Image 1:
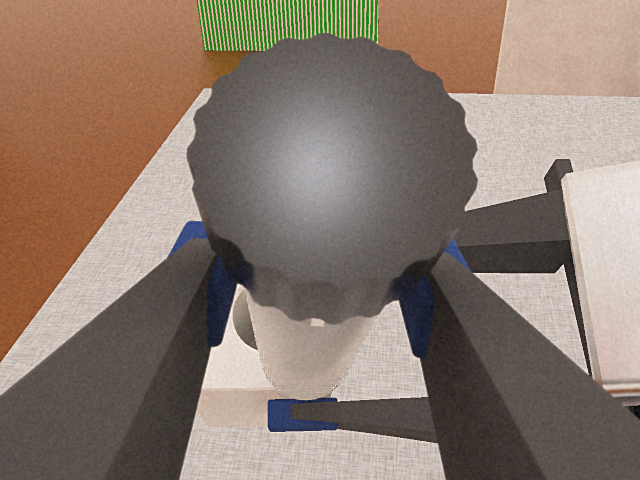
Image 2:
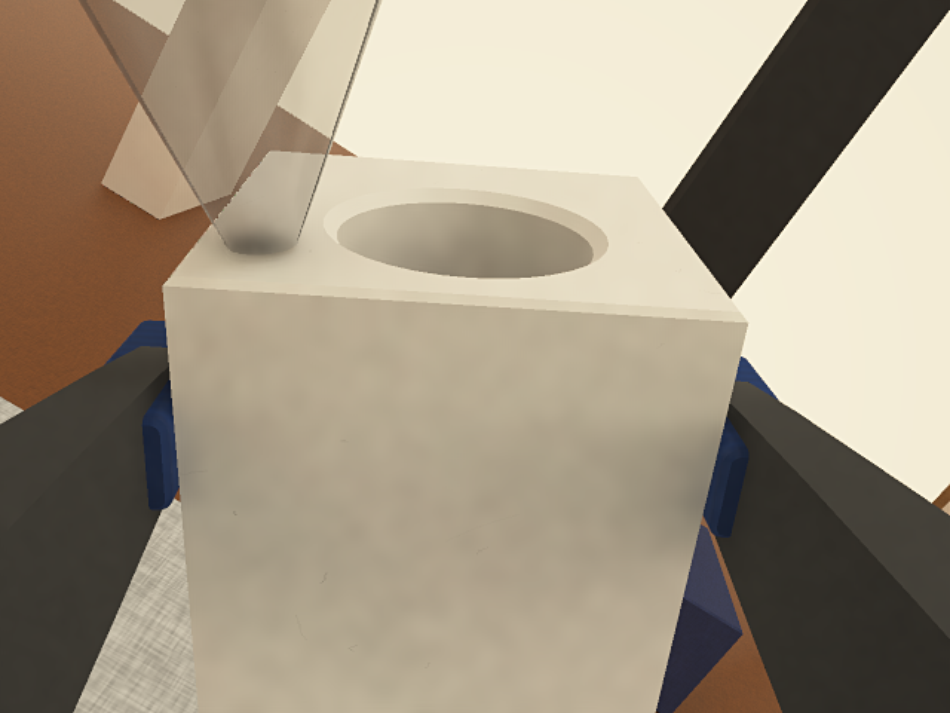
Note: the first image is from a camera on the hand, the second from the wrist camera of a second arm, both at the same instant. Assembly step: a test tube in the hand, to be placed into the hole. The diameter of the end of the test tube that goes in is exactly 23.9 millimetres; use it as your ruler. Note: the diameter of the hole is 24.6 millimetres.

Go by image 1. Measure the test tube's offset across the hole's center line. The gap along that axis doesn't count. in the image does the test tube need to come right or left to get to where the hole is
left

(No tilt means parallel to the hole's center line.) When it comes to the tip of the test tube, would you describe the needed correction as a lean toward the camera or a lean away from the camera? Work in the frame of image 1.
Toward

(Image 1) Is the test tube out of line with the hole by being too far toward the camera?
Yes

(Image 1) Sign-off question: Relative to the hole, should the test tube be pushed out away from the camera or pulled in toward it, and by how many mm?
Out away from the camera, 17.4 mm
